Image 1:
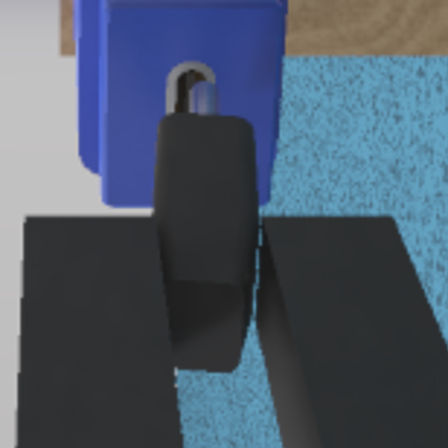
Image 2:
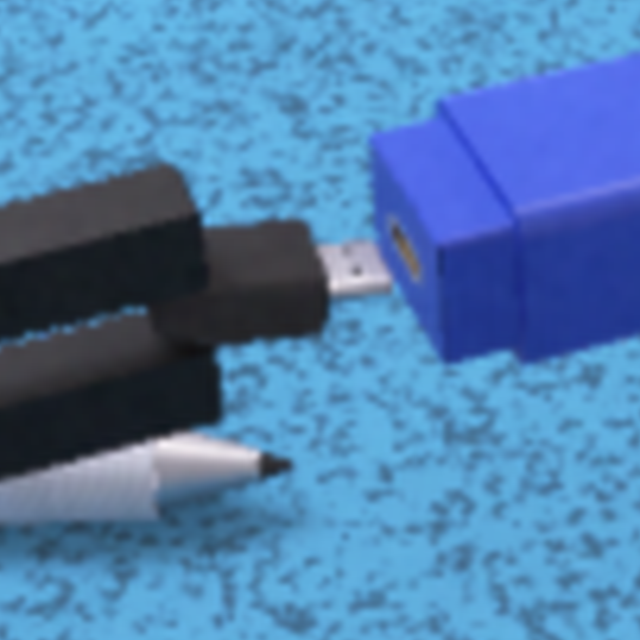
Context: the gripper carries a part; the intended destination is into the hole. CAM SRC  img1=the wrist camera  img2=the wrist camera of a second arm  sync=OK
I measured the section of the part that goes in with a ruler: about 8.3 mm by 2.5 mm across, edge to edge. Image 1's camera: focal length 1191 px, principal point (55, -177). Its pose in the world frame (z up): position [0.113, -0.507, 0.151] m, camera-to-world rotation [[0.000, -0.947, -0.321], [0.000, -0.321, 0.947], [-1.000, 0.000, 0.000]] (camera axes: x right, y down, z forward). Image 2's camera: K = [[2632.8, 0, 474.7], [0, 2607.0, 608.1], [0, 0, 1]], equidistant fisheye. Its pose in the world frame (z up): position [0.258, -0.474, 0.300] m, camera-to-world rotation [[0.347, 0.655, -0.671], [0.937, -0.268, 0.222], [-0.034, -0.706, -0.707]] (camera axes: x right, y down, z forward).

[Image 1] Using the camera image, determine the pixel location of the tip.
(203, 118)

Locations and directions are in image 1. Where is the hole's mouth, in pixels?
(190, 110)

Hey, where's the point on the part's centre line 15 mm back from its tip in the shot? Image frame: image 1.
(203, 236)

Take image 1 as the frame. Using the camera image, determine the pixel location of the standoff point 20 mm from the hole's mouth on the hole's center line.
(218, 255)

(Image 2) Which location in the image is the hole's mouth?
(405, 249)

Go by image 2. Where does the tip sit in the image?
(382, 268)

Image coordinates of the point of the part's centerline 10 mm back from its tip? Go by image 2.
(286, 278)

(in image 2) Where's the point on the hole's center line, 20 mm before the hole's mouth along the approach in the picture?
(216, 296)

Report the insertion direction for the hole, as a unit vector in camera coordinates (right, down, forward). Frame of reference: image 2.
[0.94, -0.27, 0.22]

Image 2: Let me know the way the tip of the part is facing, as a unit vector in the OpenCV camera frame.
[0.96, -0.13, 0.25]

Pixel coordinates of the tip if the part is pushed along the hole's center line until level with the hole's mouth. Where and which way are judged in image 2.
(409, 261)

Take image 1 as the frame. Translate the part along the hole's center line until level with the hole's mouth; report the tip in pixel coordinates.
(200, 100)

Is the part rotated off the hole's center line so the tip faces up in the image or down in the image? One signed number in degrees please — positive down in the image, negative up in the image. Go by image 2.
+8.0

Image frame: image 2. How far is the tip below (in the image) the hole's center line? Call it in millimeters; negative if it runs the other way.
+1.3

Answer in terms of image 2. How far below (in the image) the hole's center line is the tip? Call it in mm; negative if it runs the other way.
+1.3

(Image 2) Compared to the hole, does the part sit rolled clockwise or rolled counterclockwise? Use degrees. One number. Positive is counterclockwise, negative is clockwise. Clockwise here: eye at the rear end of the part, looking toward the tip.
0.0
